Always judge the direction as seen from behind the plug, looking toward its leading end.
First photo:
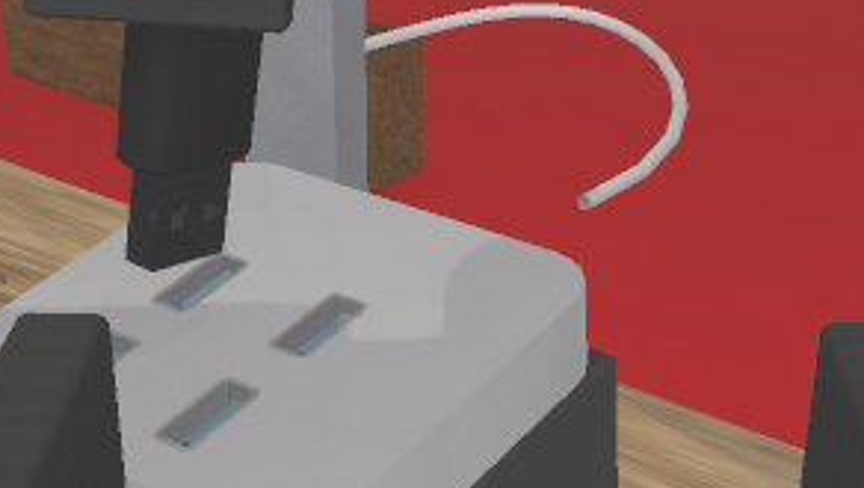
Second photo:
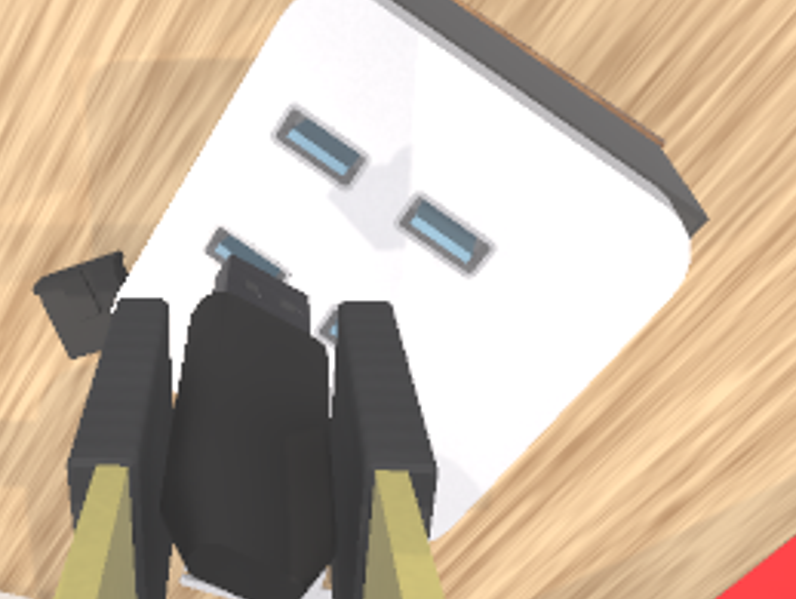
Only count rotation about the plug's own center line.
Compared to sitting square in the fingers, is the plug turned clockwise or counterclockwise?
clockwise
